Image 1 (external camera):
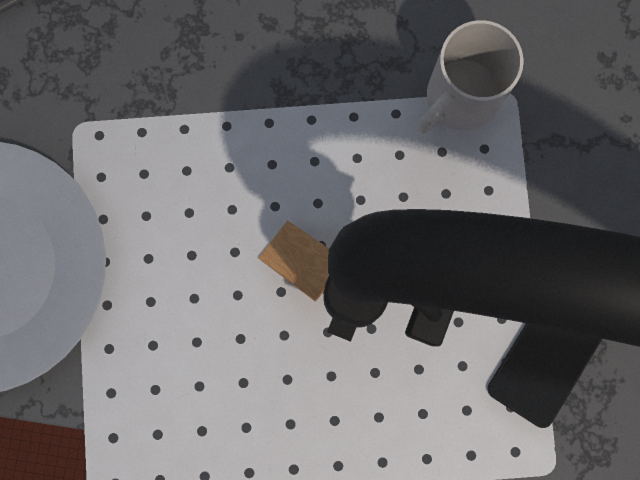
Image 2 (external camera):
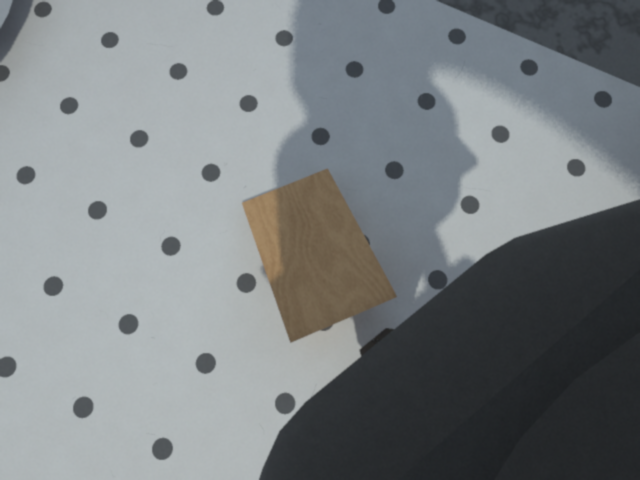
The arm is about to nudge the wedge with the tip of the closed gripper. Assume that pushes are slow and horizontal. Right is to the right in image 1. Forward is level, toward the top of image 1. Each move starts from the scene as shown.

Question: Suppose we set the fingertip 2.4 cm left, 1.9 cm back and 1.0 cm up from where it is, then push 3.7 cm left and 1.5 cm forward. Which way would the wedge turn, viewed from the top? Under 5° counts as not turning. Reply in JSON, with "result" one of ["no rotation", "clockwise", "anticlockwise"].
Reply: {"result": "clockwise"}

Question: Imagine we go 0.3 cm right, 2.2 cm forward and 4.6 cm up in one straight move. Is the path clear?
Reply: Yes.

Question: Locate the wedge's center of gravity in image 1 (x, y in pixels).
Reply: (309, 265)

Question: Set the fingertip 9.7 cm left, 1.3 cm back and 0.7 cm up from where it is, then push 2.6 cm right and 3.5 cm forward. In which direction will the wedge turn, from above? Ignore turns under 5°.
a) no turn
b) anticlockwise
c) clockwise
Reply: c

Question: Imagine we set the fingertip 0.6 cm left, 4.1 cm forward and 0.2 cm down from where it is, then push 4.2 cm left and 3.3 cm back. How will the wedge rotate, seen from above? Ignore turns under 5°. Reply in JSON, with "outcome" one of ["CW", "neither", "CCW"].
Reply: {"outcome": "CW"}

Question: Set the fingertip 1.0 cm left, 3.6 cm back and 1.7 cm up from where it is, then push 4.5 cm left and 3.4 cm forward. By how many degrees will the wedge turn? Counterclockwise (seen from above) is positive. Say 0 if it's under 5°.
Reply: -26

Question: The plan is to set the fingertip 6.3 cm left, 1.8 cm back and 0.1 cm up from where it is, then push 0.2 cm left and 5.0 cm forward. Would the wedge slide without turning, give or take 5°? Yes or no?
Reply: No

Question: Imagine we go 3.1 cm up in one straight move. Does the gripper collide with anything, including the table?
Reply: No.

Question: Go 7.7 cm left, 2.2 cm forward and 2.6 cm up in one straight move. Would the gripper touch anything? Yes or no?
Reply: Yes

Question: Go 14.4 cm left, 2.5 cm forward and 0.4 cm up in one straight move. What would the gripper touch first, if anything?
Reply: The wedge

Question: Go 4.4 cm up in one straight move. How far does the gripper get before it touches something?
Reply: All the way

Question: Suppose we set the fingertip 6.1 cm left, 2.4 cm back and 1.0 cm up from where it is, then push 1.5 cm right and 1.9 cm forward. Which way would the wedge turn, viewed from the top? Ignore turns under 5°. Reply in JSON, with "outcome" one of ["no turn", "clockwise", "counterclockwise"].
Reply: {"outcome": "counterclockwise"}

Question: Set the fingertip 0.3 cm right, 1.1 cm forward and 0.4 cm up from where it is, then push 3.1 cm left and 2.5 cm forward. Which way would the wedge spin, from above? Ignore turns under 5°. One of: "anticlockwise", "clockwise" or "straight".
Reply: anticlockwise
